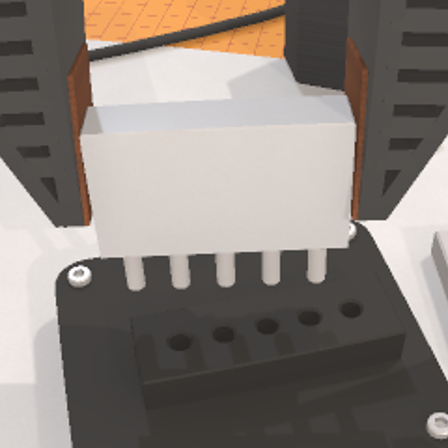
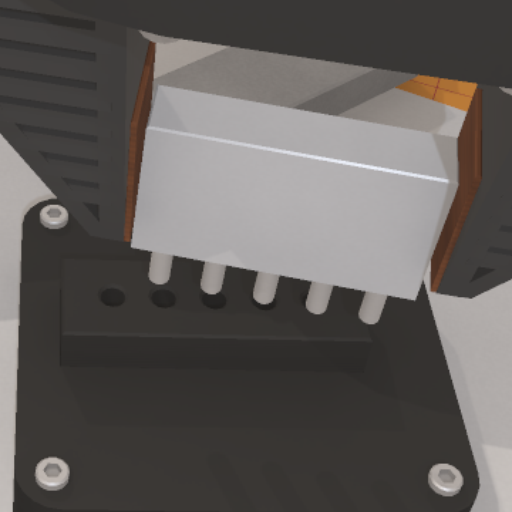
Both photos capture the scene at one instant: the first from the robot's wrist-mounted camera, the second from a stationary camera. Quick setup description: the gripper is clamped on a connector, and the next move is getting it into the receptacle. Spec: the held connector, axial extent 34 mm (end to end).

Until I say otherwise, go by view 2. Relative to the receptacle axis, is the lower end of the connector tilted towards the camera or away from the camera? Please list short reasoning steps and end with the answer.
If it were straight, the connector would be seen about 44° from end-on
It's seen about 41° from end-on
Its upper end leans 44 - 41 = 3° towards the camera, so its lower end points away from the camera
Answer: Away

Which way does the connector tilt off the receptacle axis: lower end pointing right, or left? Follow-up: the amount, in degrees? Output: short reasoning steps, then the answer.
Lower end at (263, 295)
30 mm back along its center line: (298, 154)
If it were straight, that would be at (295, 146)
The difference has a component of 4.3 px right
At about 7.47 px/mm, that's 4.3 / 7.47 = 0.6 mm
Its upper end leans asin(0.6 / 30) = 1° that way, so its lower end points left
Answer: 1 deg left

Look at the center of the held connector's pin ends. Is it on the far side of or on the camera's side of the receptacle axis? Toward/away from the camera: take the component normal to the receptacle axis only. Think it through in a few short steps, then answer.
View 2: lower end at (263, 295), receptacle at (214, 297)
View 1: lower end at (226, 280), receptacle at (267, 324)
Let g be the gap along the axis, d the offset away from view 2's camera, and s the offset to the right in view 2
s ≈ 7.3 mm
In view 2 it looks 1.6 mm out along the axis: 0.68 g + 0.73 d - 0.02 s = 1.6
In view 1 it looks 7.6 mm out along the axis: 0.66 g - 0.75 d - 0.02 s = 7.6
Solving: g = 7.0 mm, d = -4.1 mm
Answer: Camera's side

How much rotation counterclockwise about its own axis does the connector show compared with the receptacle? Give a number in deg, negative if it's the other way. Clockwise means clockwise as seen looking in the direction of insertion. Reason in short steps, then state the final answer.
Across its lower end, its midline runs from (149, 274) to (378, 317)
Matched to the receptacle, that would run from (147, 292) to (377, 299)
So it's rolled about 12° clockwise
Answer: -12

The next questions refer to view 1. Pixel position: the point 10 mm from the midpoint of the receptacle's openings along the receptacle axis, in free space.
(267, 285)

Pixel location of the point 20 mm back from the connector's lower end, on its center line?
(221, 189)

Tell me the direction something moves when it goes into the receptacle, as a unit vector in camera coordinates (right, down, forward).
[0.03, 0.74, 0.68]

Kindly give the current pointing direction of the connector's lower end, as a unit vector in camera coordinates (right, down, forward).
[0.04, 0.77, 0.64]

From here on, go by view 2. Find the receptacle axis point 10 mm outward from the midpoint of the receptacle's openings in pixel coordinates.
(222, 253)

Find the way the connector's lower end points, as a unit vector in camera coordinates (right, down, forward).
[-0.08, 0.71, 0.70]

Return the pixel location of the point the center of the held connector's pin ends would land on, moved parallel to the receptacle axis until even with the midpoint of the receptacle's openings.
(256, 326)

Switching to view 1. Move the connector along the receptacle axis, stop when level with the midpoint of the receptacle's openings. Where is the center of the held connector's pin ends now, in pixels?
(227, 307)

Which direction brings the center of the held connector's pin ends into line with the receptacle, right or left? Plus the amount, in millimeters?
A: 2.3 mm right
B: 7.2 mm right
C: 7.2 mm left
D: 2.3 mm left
B
